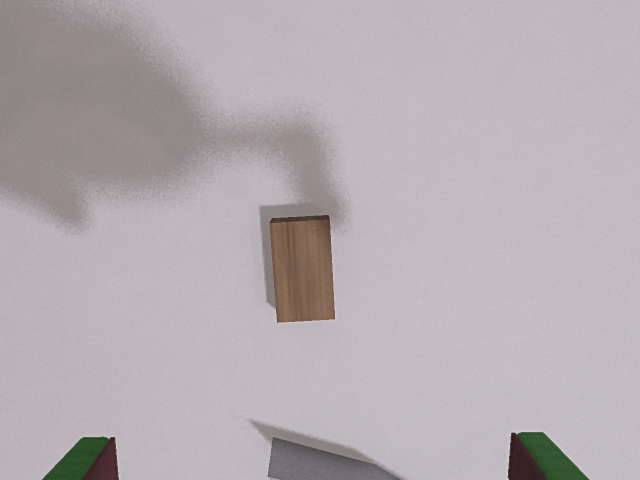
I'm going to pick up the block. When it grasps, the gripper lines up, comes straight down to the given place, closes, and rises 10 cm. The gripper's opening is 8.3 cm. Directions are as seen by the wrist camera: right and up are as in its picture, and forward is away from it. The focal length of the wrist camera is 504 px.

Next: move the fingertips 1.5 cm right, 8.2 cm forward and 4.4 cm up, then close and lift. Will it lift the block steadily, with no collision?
Yes
